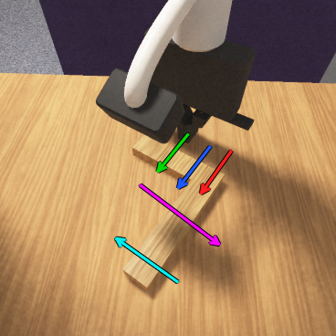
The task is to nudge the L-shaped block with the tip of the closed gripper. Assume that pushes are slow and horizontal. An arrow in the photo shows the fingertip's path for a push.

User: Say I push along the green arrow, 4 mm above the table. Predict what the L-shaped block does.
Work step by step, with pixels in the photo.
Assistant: The push goes from (187, 134) to (158, 170).
In the photo, it goes mostly down.
The center of mass is at (174, 195).
The push's line passes left of the center of mass.
Pushing down, left of the center of mass, turns it counterclockwise.
Answer: It slides, and turns counterclockwise by about 15° (seen from above).
